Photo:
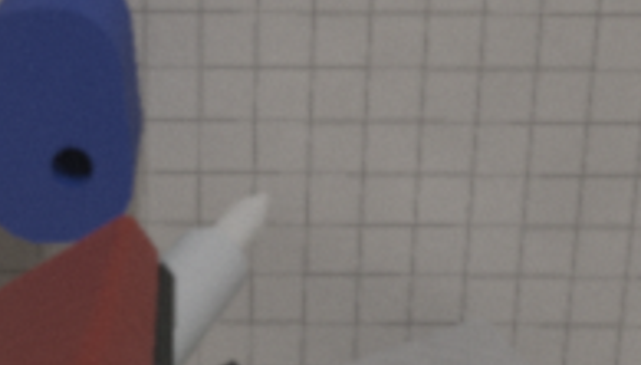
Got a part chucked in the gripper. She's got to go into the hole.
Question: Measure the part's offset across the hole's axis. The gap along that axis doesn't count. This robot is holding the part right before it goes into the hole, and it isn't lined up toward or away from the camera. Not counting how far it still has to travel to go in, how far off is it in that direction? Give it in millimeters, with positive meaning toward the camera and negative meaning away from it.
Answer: -2 mm
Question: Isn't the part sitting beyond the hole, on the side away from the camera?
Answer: Yes
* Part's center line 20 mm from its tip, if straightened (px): (271, 250)
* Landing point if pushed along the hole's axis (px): (265, 195)
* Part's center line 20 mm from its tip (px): (216, 255)
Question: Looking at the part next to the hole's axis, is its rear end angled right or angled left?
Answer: Left
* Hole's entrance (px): (71, 167)
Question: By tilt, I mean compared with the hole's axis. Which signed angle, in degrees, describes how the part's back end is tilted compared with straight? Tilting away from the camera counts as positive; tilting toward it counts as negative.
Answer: +5°
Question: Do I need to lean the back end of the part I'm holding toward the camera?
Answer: Yes.
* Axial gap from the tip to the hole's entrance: 0 mm
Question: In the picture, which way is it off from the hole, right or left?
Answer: right
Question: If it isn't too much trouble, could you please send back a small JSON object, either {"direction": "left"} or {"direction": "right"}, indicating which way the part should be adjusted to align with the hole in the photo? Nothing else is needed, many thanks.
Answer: {"direction": "left"}
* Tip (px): (265, 195)
